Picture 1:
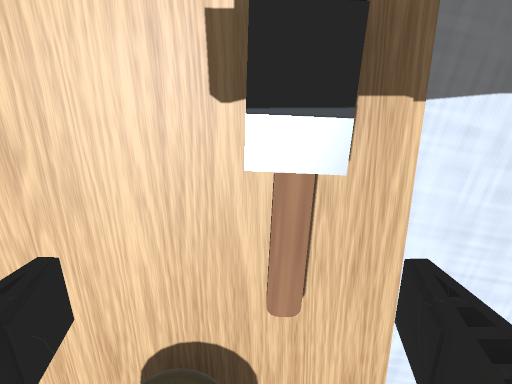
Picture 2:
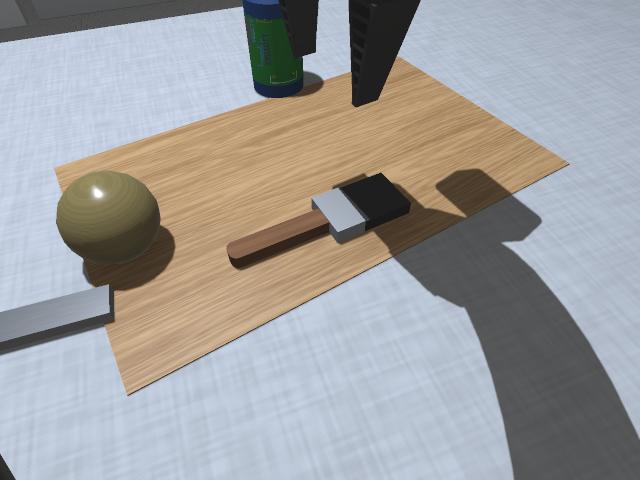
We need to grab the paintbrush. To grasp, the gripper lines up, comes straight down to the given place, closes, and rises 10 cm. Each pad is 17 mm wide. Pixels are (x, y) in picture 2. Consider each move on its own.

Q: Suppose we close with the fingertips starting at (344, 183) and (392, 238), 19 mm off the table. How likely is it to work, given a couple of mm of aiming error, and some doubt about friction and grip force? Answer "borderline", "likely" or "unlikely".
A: unlikely

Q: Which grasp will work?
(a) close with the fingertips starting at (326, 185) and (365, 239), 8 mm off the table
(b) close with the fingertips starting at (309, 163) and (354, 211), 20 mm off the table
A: (a)

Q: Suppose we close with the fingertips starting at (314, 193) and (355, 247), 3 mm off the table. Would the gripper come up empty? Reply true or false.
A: false

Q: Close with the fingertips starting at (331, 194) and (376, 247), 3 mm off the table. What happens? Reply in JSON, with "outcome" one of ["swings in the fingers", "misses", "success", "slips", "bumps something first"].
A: {"outcome": "success"}

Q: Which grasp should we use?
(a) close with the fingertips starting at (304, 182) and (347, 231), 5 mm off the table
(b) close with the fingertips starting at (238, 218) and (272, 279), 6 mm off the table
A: (b)

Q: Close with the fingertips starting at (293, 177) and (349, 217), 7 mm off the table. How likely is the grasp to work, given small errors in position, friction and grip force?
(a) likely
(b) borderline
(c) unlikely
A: c
